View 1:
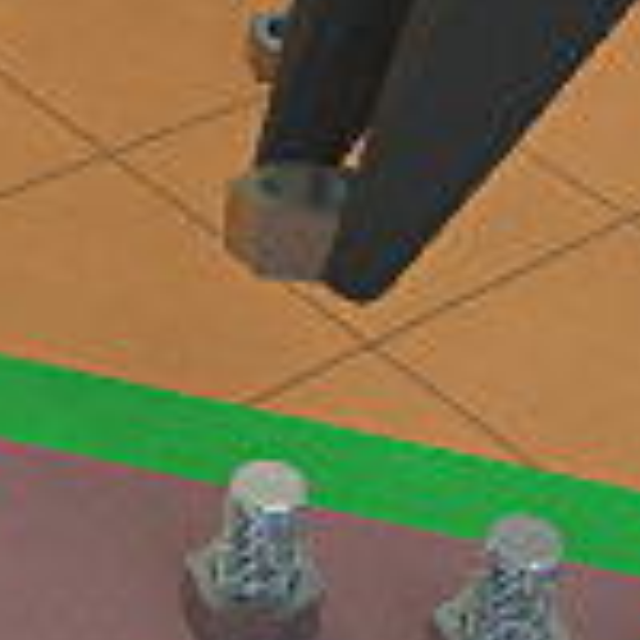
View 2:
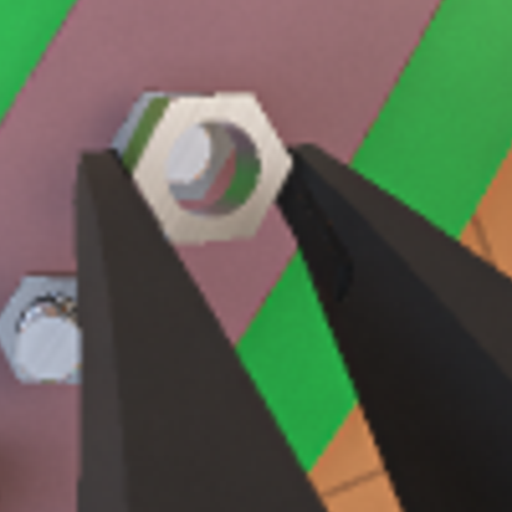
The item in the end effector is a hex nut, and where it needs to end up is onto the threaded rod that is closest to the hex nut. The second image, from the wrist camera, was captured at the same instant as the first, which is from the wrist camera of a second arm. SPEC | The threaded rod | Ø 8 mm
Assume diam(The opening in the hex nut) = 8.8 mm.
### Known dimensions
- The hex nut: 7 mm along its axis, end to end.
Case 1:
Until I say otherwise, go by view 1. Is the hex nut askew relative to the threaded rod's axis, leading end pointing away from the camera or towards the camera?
Towards

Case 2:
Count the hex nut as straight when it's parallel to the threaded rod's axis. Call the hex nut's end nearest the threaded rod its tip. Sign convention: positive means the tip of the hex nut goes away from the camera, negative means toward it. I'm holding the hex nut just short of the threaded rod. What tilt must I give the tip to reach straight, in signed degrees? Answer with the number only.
13

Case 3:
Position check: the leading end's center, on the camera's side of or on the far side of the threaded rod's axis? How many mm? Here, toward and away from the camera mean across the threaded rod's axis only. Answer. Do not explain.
0.0 mm
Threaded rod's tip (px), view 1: (269, 484)
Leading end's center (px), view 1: (303, 257)
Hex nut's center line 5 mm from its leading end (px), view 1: (306, 206)
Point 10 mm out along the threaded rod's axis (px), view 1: (281, 406)
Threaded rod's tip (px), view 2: (177, 150)
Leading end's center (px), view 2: (191, 163)
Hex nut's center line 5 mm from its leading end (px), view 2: (207, 167)
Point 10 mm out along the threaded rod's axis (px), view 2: (181, 154)
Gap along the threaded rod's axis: 27.8 mm
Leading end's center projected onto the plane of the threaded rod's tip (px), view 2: (178, 149)
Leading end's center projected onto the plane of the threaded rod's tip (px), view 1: (268, 483)
